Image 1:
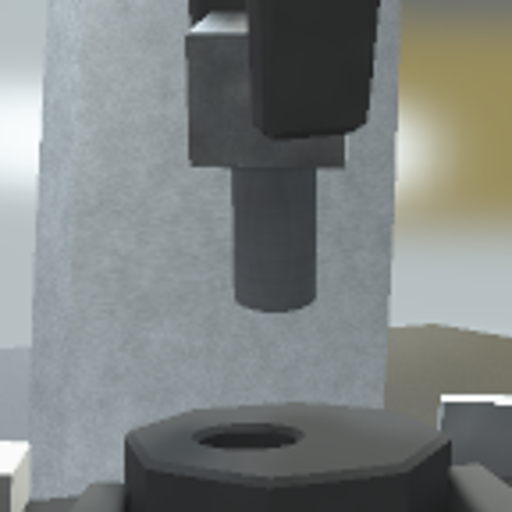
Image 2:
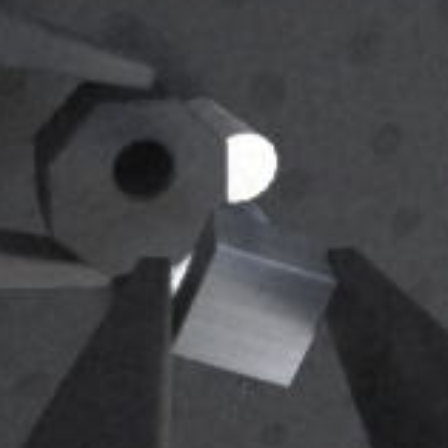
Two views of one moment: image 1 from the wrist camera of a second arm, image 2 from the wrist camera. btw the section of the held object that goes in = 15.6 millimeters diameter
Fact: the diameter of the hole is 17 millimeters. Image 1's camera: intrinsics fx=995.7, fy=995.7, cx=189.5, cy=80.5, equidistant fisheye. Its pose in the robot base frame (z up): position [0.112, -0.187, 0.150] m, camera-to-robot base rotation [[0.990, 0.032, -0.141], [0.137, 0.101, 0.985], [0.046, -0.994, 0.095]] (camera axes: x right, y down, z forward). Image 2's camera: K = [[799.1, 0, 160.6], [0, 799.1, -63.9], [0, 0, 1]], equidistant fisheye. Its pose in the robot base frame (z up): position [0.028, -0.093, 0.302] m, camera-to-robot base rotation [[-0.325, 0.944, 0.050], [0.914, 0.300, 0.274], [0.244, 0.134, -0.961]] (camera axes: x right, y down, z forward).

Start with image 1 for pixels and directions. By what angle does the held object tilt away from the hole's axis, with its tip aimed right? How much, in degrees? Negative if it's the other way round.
0
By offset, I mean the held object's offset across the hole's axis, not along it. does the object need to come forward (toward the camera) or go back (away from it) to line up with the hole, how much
forward, 21.3 mm
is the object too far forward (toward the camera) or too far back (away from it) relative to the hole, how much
too far back, 21.3 mm
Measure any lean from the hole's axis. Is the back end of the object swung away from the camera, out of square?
No
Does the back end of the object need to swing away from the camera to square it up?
Yes
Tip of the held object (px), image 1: (275, 295)
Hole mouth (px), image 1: (248, 435)
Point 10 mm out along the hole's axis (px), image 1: (248, 379)
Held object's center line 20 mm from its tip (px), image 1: (274, 196)
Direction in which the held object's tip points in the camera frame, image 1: [0.03, 0.98, 0.20]
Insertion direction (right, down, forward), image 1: [0.01, 0.99, -0.11]
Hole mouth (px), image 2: (143, 170)
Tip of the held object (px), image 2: (237, 228)
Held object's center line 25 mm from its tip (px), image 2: (244, 266)
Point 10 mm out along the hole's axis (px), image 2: (153, 183)
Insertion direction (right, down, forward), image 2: [-0.27, -0.08, 0.96]
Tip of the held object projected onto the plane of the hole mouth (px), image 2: (209, 196)
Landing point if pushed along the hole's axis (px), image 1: (275, 409)
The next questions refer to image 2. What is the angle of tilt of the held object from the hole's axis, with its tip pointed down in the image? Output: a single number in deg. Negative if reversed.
5
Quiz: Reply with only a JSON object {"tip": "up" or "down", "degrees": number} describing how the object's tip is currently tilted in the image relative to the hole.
{"tip": "down", "degrees": 5}
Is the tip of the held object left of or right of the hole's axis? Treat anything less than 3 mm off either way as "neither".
Right
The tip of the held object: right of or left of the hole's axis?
Right
